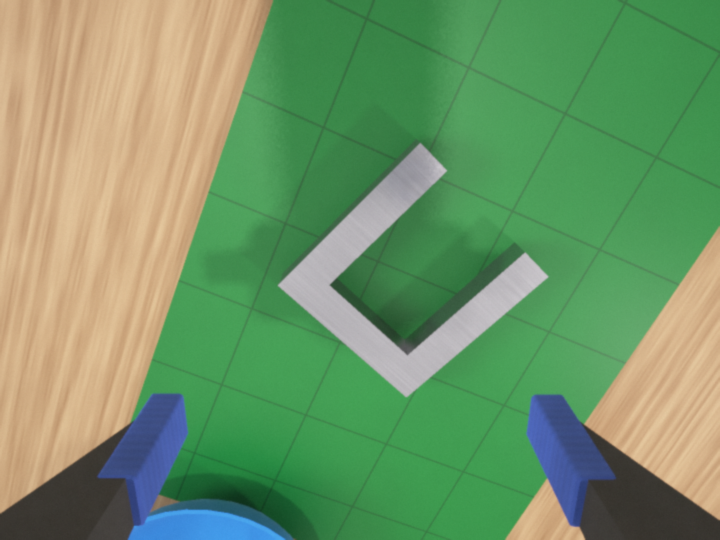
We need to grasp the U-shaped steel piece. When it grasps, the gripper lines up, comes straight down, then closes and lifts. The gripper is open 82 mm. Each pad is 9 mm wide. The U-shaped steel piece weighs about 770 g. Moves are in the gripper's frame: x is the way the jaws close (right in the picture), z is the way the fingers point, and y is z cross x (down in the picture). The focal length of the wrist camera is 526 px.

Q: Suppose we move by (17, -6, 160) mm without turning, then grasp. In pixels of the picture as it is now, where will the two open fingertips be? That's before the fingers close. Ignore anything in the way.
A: (312, 222) and (469, 223)

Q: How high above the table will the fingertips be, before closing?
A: 11 mm

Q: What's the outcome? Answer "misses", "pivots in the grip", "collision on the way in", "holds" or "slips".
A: pivots in the grip
